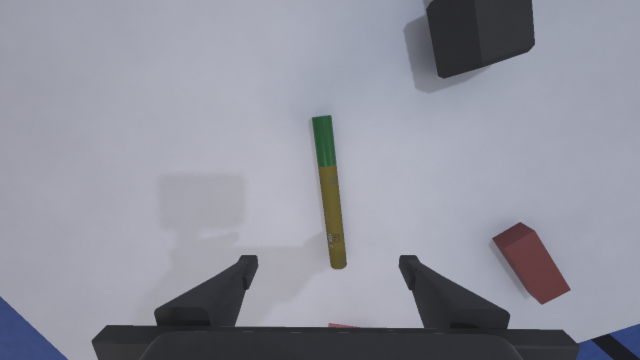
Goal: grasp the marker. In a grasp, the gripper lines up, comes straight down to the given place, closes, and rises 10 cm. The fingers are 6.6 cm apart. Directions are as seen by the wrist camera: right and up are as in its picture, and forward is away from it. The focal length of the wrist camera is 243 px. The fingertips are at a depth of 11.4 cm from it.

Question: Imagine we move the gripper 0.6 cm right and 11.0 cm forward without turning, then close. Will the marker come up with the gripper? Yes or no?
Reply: Yes
